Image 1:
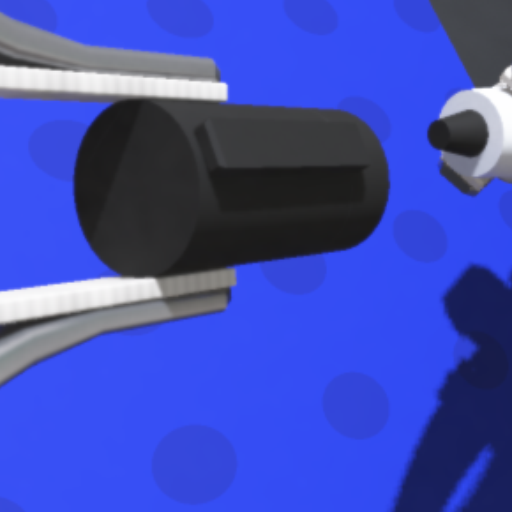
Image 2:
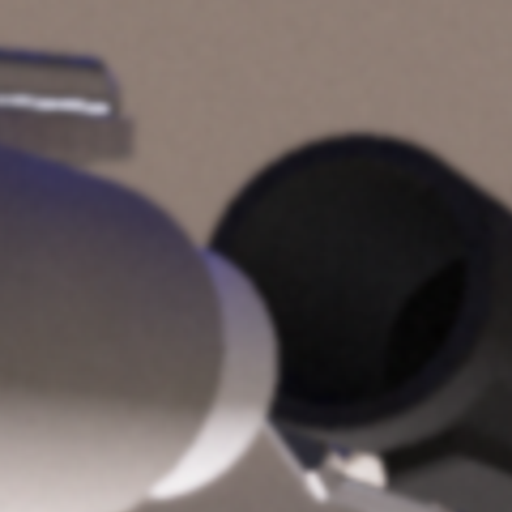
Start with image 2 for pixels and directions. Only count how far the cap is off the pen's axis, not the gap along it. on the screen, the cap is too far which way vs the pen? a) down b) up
b

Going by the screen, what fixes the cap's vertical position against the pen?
Bring it lower

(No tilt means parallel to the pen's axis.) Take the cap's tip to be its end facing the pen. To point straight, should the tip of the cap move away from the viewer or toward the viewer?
toward

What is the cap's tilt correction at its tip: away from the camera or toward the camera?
The tip needs 4.3° toward the camera.

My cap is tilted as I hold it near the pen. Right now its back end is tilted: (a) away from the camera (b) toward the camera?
b

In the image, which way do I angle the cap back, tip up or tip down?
Tip down
